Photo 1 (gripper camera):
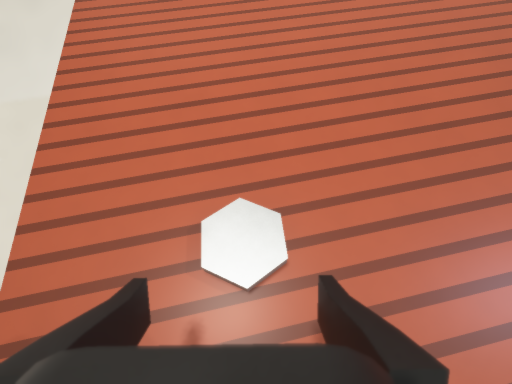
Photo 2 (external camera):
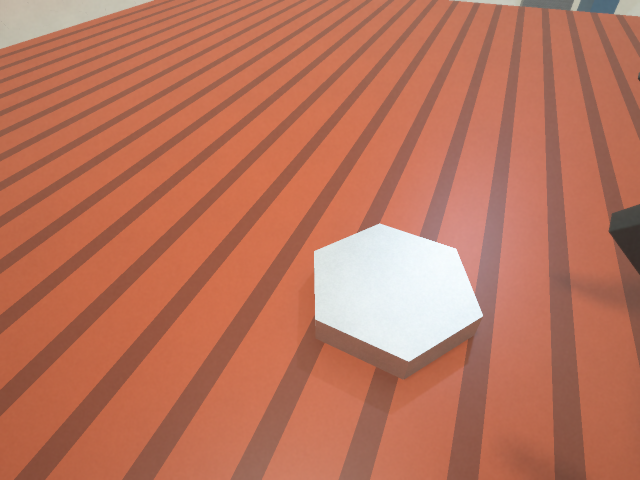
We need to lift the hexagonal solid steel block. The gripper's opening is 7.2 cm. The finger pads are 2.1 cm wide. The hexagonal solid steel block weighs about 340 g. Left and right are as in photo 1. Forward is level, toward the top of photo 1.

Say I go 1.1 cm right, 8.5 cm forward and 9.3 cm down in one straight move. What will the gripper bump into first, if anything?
The hexagonal solid steel block
